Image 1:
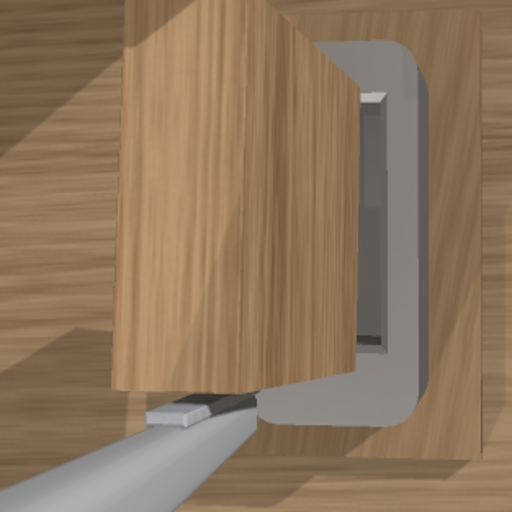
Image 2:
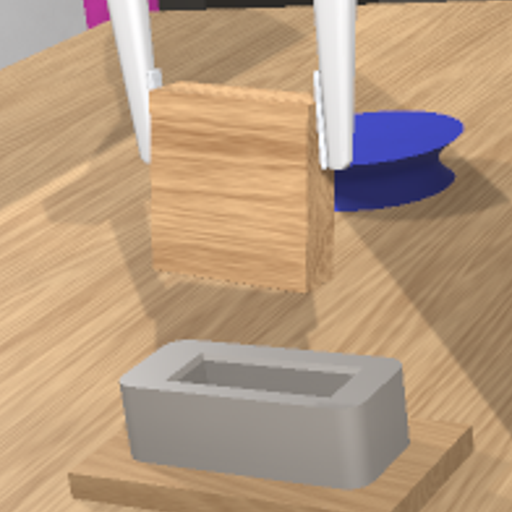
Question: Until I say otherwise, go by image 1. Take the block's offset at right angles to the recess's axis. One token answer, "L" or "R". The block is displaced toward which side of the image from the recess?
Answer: R
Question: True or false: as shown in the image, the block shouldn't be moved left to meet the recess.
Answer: False
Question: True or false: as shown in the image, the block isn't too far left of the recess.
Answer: True
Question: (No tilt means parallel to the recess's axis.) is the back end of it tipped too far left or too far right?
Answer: left
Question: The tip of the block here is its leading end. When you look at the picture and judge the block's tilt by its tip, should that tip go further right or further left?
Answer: The tip should go further left.
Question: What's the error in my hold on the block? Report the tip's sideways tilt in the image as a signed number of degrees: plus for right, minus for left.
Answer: 6°
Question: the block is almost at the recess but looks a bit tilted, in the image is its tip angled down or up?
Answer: its tip is angled down.
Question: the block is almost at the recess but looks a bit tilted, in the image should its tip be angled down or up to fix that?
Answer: its tip should be angled up.
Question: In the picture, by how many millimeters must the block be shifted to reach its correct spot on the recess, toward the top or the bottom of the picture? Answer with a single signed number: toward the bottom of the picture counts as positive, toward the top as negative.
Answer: -1.7 mm
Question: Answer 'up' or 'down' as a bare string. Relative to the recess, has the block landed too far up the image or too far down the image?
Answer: down
